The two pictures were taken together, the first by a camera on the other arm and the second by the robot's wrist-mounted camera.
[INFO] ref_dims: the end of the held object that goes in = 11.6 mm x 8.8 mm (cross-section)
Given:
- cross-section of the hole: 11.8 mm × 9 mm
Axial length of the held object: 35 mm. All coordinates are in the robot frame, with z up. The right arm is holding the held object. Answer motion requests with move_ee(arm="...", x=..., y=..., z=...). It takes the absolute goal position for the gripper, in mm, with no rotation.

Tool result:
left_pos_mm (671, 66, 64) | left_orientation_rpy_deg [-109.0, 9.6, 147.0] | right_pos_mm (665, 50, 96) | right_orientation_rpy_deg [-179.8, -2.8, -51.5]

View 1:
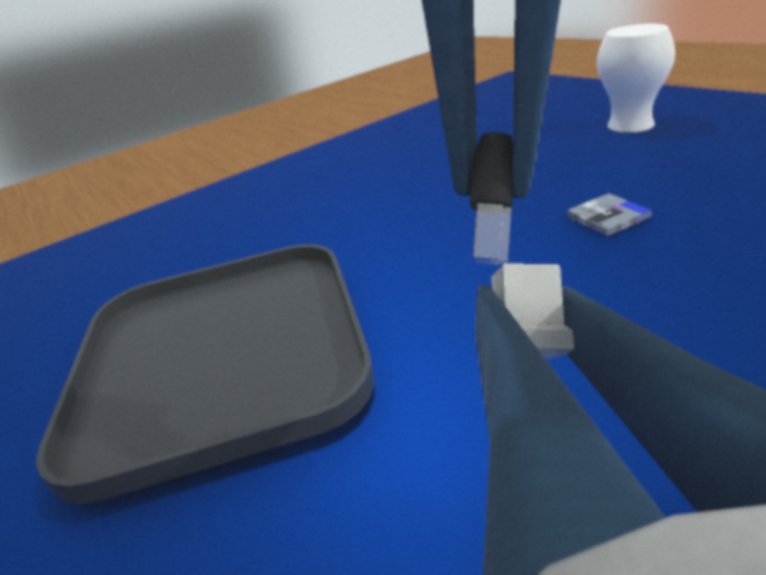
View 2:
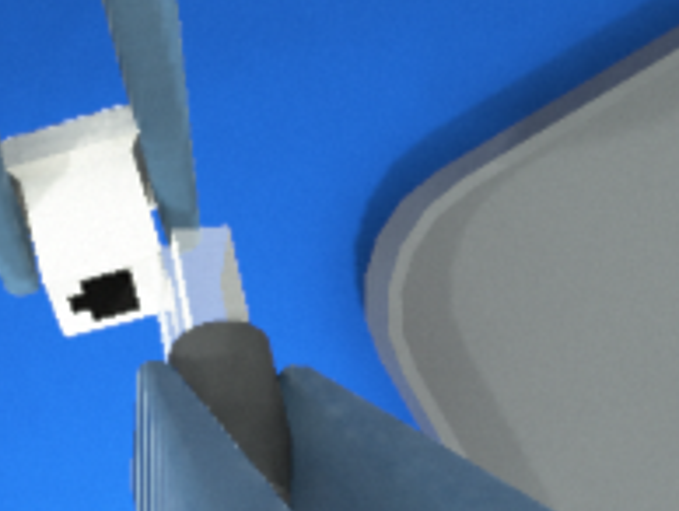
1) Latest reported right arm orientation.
[-179.8, -2.8, -51.5]
